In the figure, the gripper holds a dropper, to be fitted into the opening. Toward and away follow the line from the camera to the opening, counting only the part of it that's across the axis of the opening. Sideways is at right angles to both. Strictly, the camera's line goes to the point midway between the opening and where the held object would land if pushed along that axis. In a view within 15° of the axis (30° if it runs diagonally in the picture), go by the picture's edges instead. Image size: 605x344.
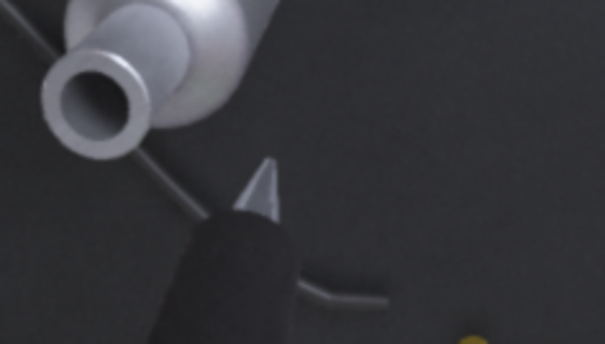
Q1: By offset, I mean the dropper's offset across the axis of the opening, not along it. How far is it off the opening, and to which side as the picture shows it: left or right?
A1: 27.0 mm to the right
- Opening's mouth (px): (94, 106)
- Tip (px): (269, 163)
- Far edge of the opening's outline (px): (79, 135)
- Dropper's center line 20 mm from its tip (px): (254, 219)
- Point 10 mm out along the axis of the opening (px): (76, 127)
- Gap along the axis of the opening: 0.51 cm
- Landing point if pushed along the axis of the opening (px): (273, 151)
